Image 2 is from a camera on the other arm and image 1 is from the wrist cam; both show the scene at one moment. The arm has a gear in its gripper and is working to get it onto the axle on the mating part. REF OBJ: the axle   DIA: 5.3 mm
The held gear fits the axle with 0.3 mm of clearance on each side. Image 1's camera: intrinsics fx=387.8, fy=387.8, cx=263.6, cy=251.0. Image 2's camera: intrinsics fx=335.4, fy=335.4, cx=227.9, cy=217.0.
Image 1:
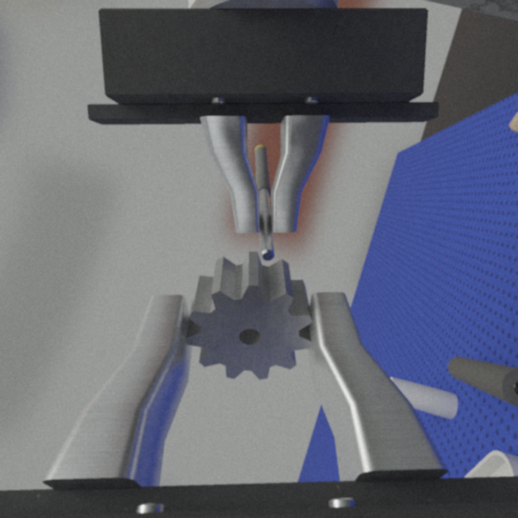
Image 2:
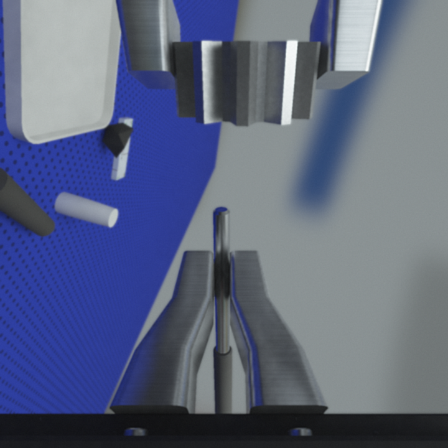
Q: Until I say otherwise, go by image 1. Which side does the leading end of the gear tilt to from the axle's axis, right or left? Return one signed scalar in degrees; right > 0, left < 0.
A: 0
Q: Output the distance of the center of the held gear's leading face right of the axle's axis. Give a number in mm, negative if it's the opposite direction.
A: -6
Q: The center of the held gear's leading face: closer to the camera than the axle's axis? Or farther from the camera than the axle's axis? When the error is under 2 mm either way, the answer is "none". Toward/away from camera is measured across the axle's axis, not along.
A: Closer
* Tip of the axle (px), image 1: (267, 256)
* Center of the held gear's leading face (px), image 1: (250, 299)
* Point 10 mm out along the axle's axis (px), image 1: (268, 271)
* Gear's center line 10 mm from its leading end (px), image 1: (250, 322)
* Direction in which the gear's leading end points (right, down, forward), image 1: [-0.03, -0.52, 0.85]
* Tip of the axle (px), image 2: (221, 209)
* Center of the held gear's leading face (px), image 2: (244, 112)
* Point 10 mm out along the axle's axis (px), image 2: (221, 177)
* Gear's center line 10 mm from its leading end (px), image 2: (245, 69)
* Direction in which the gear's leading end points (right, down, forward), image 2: [0.00, 0.89, 0.45]
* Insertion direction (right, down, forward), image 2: [0.00, 0.90, 0.45]
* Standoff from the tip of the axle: 29 mm
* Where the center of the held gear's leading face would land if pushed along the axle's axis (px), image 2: (242, 213)
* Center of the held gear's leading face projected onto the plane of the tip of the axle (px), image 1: (250, 250)
